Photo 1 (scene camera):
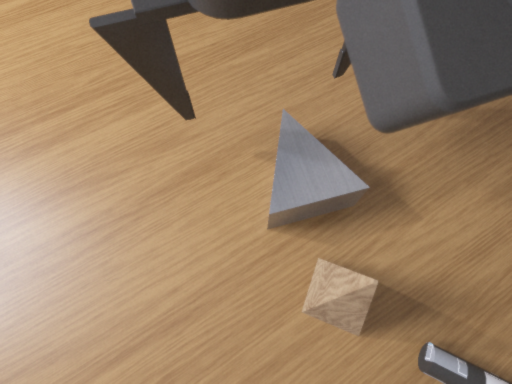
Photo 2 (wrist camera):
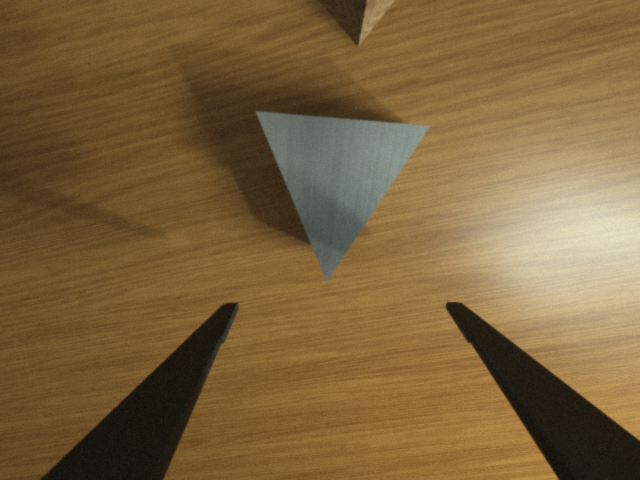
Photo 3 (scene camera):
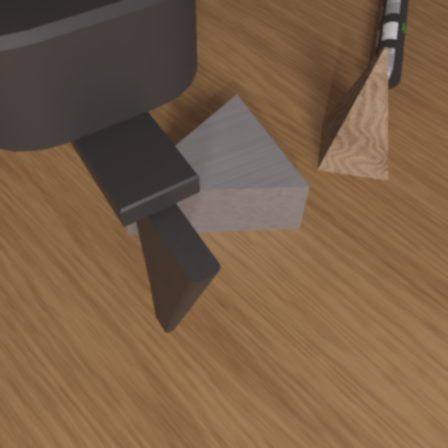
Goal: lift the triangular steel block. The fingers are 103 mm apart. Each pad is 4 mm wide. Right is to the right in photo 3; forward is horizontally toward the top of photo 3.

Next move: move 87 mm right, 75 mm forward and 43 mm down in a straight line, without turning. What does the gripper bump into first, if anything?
The table
